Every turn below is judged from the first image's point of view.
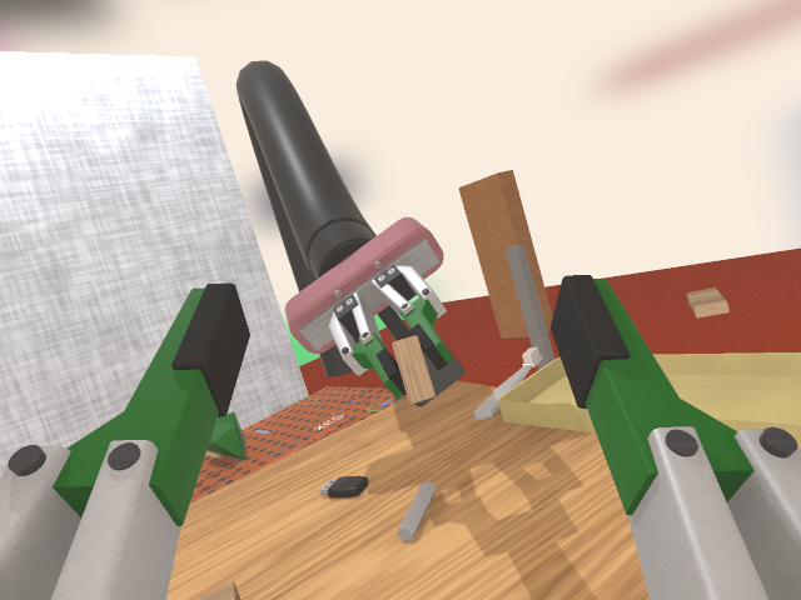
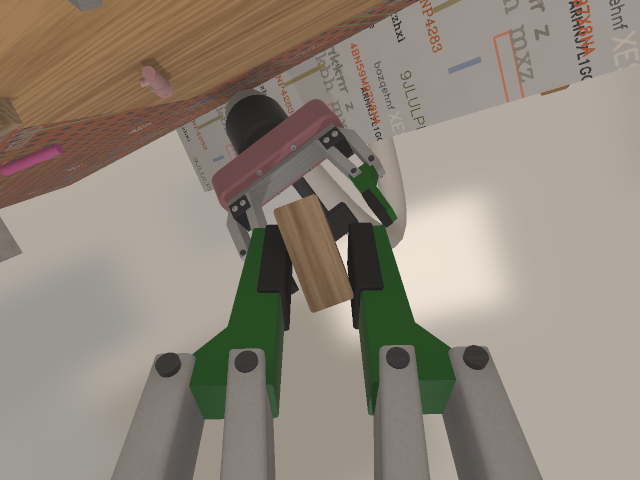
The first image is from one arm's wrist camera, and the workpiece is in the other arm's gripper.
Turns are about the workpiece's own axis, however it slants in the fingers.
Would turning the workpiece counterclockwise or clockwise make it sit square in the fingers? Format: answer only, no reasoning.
counterclockwise
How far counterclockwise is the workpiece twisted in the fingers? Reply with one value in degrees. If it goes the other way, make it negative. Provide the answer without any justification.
-19
